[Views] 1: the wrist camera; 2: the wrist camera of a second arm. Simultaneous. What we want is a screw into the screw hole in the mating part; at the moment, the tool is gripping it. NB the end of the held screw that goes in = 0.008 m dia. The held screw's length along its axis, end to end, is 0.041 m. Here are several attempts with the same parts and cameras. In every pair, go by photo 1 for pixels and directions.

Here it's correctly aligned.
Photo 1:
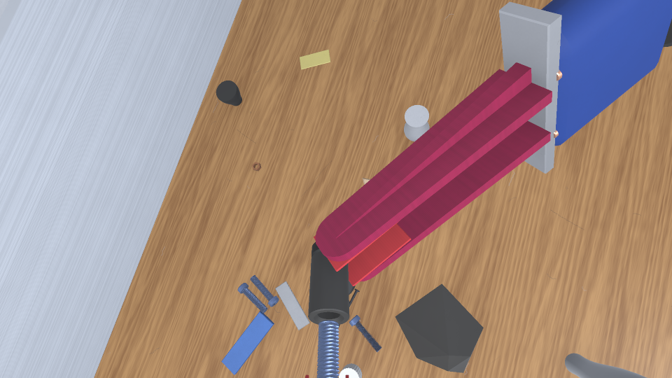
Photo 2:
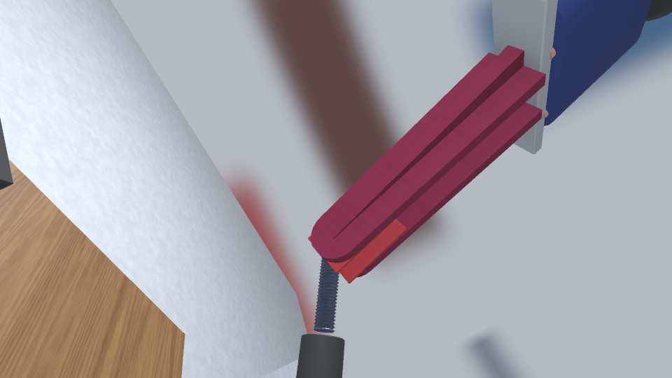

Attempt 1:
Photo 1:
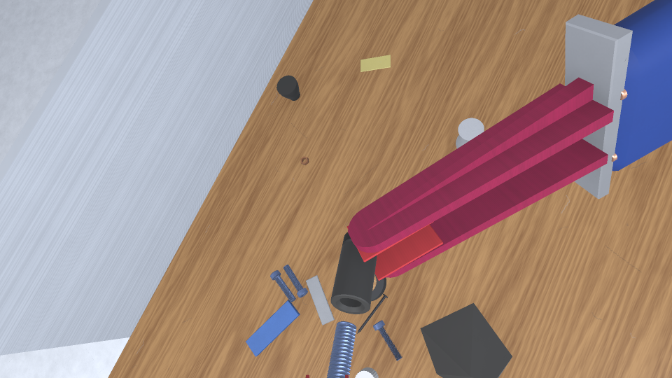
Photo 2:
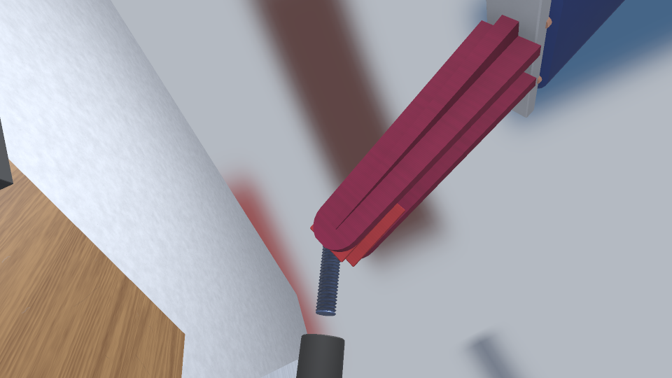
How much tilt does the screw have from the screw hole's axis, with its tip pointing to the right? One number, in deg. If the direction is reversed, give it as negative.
-0.2
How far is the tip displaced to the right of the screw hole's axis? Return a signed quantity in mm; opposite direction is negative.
0.0
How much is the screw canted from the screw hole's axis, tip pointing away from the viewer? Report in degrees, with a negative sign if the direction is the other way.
0.1
